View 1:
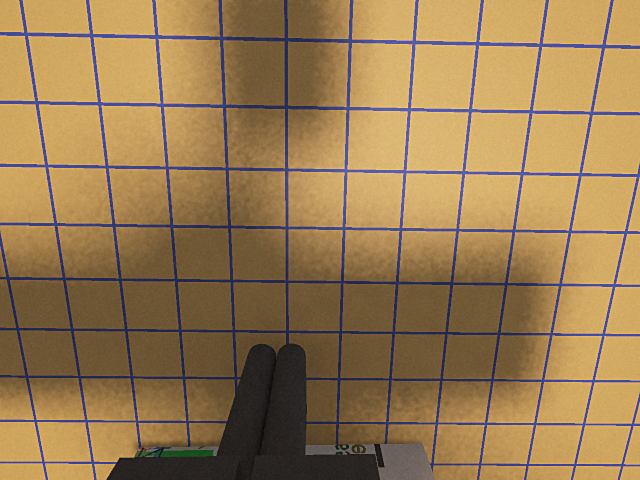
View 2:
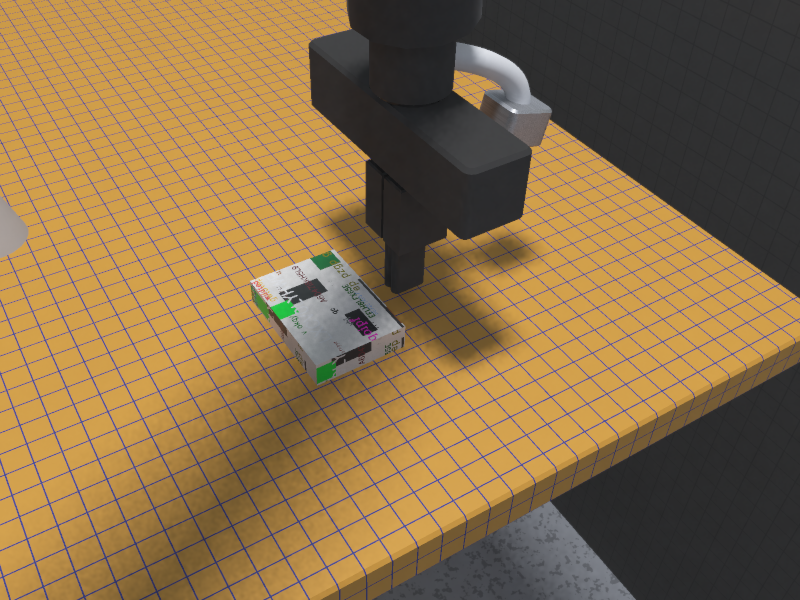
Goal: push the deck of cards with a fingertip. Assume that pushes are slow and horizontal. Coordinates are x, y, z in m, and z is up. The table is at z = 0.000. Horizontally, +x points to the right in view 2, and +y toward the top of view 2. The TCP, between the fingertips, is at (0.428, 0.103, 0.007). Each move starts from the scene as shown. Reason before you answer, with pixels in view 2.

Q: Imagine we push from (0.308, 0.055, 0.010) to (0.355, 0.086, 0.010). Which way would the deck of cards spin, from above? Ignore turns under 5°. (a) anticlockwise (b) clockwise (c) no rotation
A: Center of mass: (326, 313)
Path: (196, 330) to (283, 296)
Looking along the push, its line passes 0.025 m left of the center of mass.
Pushing on the left turns it clockwise.
Answer: b

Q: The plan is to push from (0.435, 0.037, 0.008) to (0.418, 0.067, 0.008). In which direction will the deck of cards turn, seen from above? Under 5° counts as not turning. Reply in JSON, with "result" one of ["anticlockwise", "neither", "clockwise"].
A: Center of mass: (326, 313)
Path: (417, 359) to (387, 322)
Looking along the push, its line passes 0.028 m right of the center of mass.
Pushing on the right turns it counterclockwise.
Answer: {"result": "anticlockwise"}
